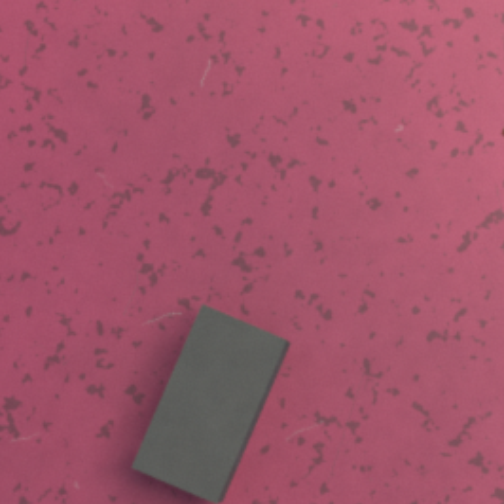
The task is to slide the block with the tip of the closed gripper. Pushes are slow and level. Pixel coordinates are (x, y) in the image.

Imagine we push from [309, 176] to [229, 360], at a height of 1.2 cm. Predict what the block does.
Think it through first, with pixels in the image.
In the image, it goes mostly down.
The center of mass is at [212, 404].
The push's line passes through the center of mass.
Pushing down, through the center of mass, slides it with almost no turn.
Answer: It slides along with almost no turn.
